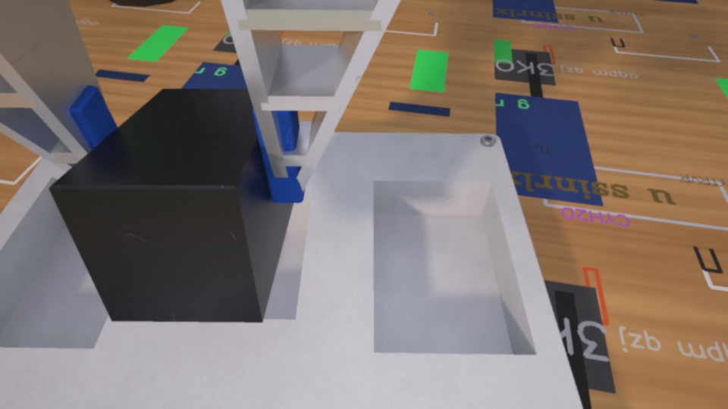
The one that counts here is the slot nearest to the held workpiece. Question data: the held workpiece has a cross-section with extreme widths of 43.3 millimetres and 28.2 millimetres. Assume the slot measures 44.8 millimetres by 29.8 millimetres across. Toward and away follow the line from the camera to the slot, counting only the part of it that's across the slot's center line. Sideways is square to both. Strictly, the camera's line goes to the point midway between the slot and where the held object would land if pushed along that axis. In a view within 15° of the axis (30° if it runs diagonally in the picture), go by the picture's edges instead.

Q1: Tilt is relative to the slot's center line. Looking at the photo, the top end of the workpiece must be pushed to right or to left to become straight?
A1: left

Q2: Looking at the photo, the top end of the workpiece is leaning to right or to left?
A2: right

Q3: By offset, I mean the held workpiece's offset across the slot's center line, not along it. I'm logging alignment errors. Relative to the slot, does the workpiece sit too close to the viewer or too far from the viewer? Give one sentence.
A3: It sits too close to the viewer.

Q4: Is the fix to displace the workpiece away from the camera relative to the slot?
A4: Yes

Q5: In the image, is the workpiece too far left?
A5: Yes

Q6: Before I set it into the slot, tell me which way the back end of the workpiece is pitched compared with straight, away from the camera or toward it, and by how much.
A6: Away from the camera by 12.6°

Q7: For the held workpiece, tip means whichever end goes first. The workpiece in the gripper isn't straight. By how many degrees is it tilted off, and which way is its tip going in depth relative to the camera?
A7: 12.6°, tip toward the camera
